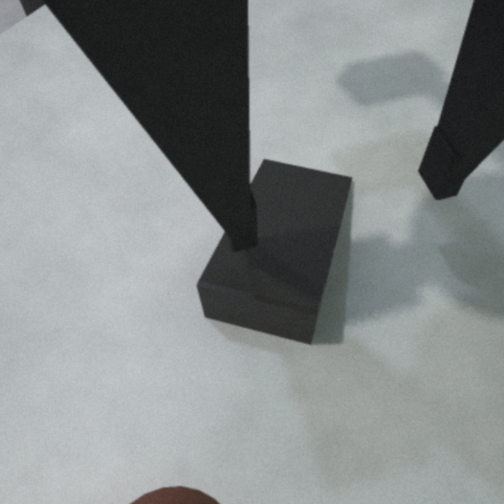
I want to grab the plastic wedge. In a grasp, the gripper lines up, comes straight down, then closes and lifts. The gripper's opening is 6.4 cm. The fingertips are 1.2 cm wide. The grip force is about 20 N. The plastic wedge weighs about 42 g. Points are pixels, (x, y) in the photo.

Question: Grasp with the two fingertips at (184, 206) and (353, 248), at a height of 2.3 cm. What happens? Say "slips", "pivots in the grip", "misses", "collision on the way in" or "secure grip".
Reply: misses
